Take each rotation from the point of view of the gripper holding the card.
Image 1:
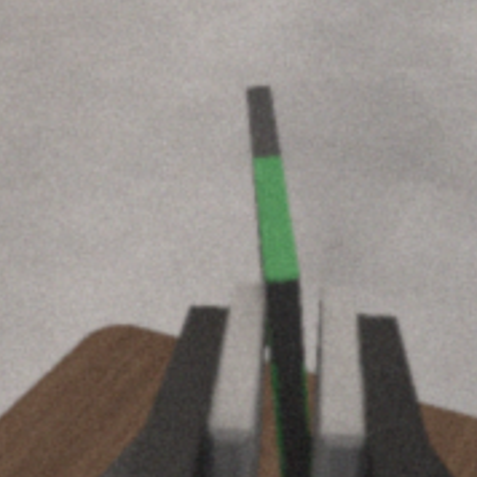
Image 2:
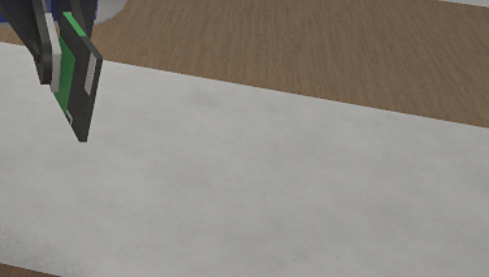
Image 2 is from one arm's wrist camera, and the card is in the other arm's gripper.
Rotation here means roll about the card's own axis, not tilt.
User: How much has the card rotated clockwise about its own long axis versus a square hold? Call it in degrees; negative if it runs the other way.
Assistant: -6

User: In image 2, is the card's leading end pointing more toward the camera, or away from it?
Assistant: toward
